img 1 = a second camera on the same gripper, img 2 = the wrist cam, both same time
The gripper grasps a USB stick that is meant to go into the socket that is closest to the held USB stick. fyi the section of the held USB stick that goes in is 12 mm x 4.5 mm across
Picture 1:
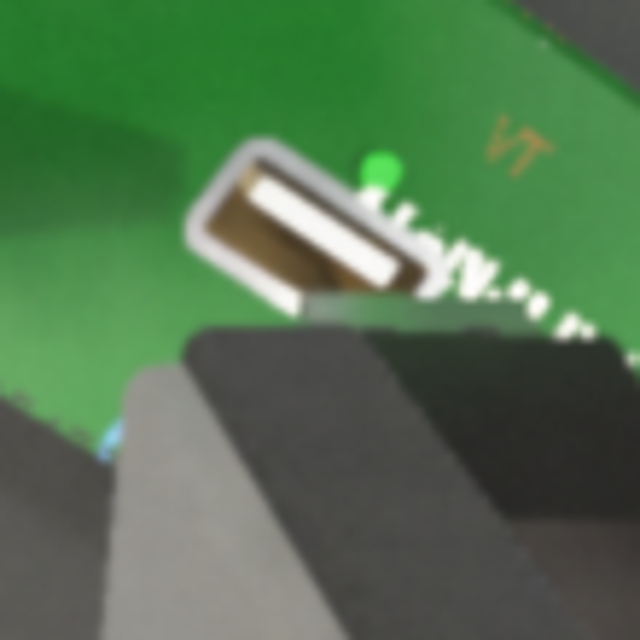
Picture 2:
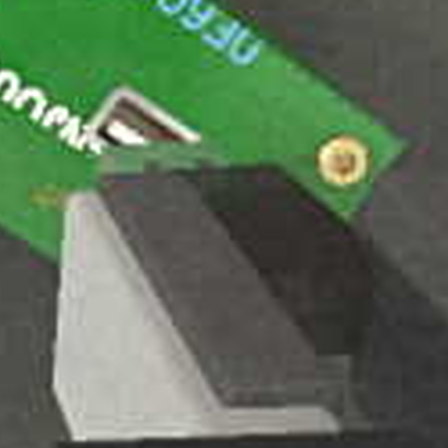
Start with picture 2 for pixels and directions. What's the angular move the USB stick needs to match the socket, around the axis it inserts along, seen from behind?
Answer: 33 degrees clockwise
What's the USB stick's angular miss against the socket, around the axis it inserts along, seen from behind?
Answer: 33 degrees counterclockwise
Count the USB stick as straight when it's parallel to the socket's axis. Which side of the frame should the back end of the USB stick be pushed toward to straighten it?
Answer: Left
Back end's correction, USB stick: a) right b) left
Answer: b
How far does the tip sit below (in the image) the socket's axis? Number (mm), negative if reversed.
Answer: -2
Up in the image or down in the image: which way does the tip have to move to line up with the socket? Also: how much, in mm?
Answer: down, 2 mm
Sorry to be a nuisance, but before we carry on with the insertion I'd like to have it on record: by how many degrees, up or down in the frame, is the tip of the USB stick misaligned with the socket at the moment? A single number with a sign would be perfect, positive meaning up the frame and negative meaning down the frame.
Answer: +2°
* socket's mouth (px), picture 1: (318, 250)
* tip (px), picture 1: (406, 334)
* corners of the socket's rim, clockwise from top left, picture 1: (257, 151), (434, 270), (376, 345), (198, 229)
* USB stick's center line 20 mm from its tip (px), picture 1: (483, 489)
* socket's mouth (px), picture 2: (153, 145)
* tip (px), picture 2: (152, 162)
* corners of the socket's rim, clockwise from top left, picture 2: (122, 94), (212, 156), (183, 195), (93, 134)
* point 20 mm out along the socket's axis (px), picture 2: (210, 224)
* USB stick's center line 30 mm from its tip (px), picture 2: (292, 306)
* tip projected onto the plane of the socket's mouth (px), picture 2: (131, 132)
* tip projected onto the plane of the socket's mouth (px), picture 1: (360, 275)
